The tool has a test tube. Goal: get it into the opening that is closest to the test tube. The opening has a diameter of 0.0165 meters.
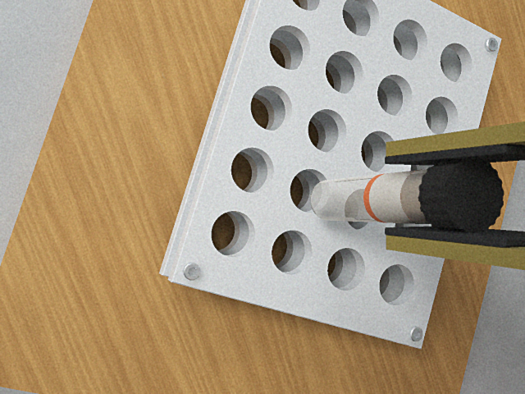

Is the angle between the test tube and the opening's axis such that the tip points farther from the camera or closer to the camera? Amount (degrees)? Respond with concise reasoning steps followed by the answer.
If it were straight, the test tube would be seen about 27° from end-on
It's seen about 28° from end-on
Its tail end leans 28 - 27 = 1° farther from the camera, so its tip points closer to the camera
Final answer: 1 degree closer

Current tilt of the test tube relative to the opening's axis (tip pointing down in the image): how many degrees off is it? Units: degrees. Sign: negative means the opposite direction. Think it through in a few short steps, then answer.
Tip at (327, 200)
50 mm back along its center line: (414, 197)
If it were straight, that would be at (411, 201)
The difference has a component of 4.2 px up in the image
At about 3.67 px/mm, that's 4.2 / 3.67 = 1.1 mm
Its tail end leans asin(1.1 / 50) = 1° that way, so its tip points down in the image
Final answer: +1

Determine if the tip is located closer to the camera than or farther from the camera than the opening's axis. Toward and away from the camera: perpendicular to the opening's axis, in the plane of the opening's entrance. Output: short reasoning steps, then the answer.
Tip at (327, 200), opening at (310, 190)
Gap along the axis ≈ 12.1 mm
Pushed straight in, it lands at (312, 200)
Its miss has a component of 2.2 px farther from the camera
Scale that way ≈ 2.39 px/mm
Offset = 2.2 / 2.39 = 0.9 mm
Final answer: farther

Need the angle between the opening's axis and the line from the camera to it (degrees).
26

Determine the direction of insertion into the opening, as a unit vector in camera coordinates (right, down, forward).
[-0.35, 0.00, 0.94]

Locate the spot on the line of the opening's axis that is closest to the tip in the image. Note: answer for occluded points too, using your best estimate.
(324, 190)
